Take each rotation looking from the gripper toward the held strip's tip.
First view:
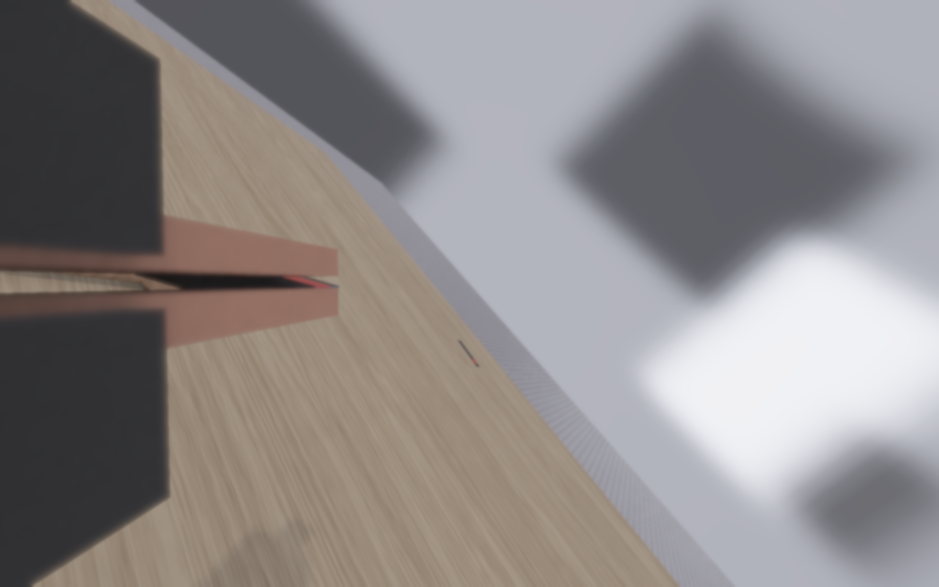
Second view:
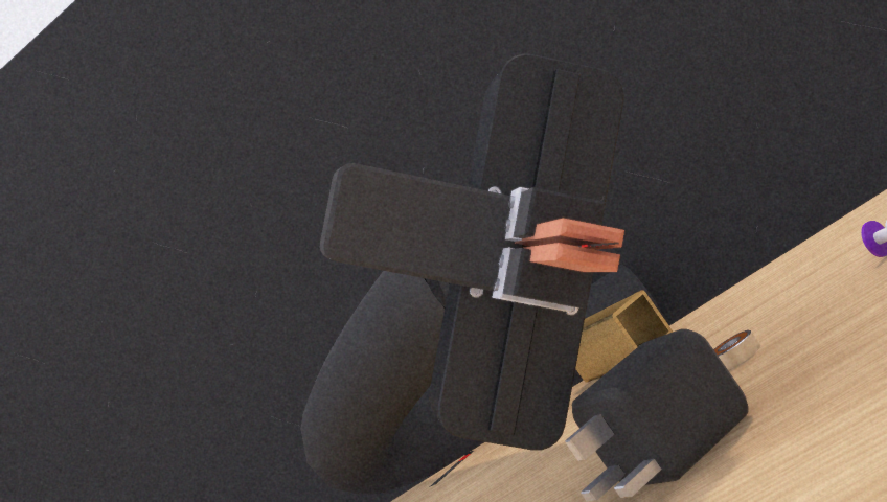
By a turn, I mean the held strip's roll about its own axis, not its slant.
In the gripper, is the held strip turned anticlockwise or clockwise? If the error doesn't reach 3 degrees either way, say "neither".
Clockwise

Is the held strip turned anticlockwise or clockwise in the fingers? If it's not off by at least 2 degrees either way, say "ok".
Clockwise
